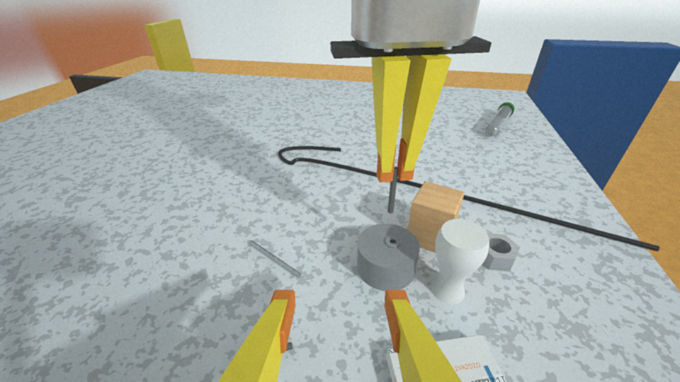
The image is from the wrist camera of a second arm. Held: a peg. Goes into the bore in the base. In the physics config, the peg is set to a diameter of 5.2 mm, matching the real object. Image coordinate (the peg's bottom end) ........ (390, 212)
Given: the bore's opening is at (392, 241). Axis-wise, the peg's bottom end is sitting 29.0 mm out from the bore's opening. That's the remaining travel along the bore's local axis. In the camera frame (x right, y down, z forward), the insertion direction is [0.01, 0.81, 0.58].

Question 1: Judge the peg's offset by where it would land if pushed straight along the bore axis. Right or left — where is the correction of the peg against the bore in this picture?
Right
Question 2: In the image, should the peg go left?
No
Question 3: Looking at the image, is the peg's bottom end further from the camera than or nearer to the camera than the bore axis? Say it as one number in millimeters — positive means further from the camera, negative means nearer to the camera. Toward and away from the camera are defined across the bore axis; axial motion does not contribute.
4.3
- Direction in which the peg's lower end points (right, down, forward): [0.01, 0.82, 0.57]
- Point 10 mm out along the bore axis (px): (393, 232)
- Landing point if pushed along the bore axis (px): (387, 236)
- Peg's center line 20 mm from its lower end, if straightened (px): (392, 193)
